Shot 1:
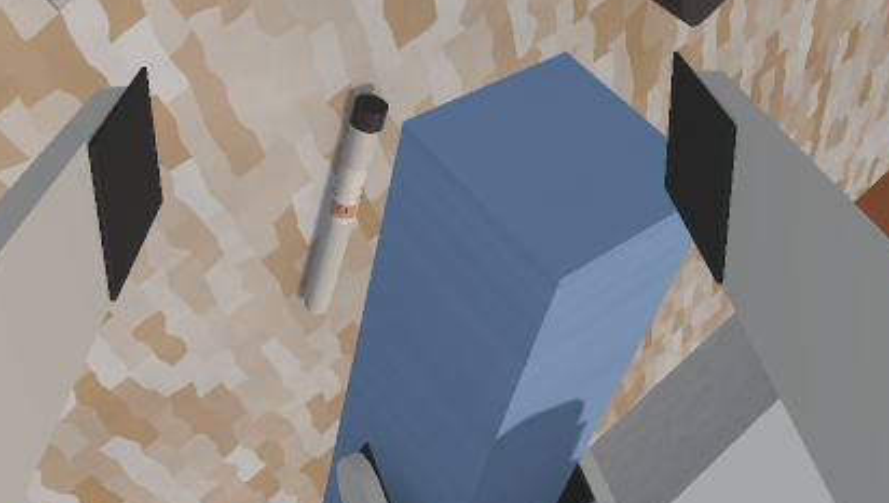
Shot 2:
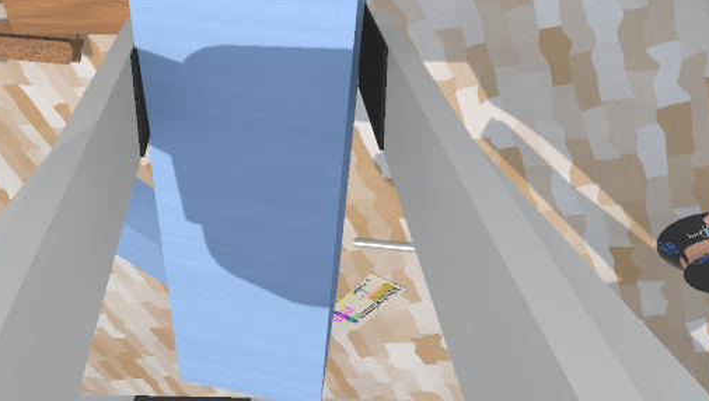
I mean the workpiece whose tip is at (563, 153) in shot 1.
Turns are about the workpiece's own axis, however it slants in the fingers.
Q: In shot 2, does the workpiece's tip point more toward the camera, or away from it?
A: away

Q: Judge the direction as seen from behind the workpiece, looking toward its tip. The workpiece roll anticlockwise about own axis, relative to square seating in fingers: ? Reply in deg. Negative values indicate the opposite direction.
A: -13
